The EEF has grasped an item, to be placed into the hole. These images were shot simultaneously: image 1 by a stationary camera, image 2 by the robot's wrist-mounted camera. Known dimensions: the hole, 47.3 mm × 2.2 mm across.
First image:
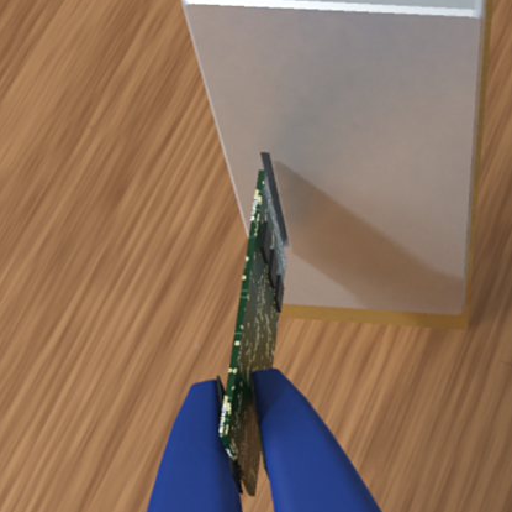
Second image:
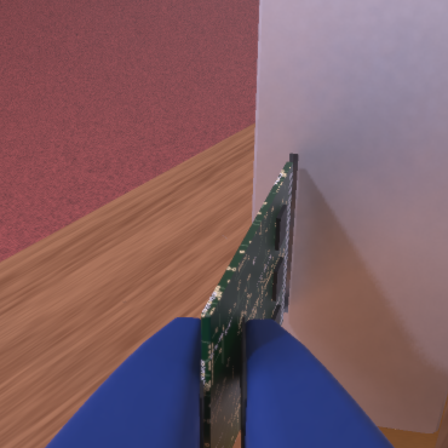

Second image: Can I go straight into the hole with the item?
Yes. It's lined up and straight, so push it straight in.
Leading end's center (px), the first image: (273, 218)
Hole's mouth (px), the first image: (276, 202)
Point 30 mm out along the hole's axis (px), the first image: (260, 311)
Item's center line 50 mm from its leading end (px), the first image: (247, 406)
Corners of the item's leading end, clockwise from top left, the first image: (259, 170), (265, 170), (286, 260), (280, 259)
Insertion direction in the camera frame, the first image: [0.09, -0.90, 0.42]
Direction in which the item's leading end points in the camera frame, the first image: [0.09, -0.90, 0.42]
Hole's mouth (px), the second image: (288, 237)
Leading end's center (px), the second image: (285, 246)
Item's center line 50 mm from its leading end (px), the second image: (229, 368)
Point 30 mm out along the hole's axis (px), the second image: (260, 300)
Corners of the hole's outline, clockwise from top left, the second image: (289, 153), (298, 154), (287, 312), (280, 311)
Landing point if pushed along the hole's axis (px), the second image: (288, 237)
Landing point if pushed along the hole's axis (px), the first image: (275, 202)
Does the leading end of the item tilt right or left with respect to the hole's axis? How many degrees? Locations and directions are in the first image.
0°
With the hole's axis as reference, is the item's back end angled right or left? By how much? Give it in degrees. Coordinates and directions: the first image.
0°
